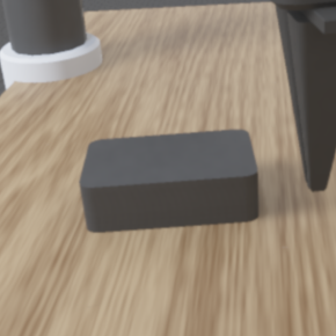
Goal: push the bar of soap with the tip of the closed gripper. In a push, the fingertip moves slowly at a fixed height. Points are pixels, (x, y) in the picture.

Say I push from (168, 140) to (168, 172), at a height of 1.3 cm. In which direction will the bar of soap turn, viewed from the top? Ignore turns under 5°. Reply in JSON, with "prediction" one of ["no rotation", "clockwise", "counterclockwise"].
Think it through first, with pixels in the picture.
In the picture, it goes mostly down.
The center of mass is at (170, 178).
The push's line passes through the center of mass.
Pushing down, through the center of mass, slides it with almost no turn.
Answer: {"prediction": "no rotation"}
